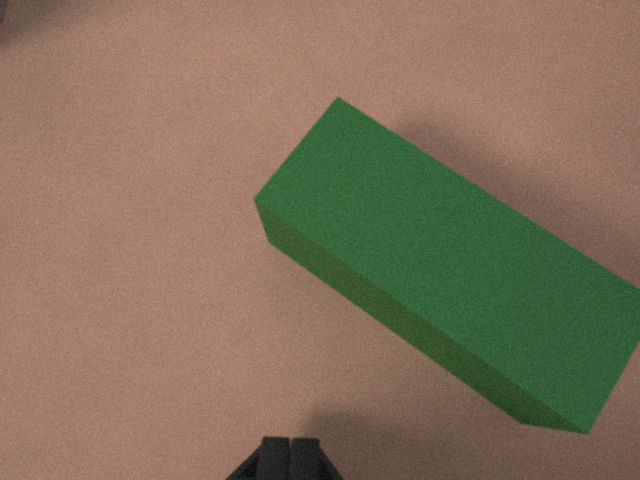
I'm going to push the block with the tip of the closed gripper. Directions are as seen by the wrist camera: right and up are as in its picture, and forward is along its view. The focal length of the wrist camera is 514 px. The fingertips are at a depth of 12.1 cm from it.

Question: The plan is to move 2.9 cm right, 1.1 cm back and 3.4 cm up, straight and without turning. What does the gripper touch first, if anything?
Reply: The block
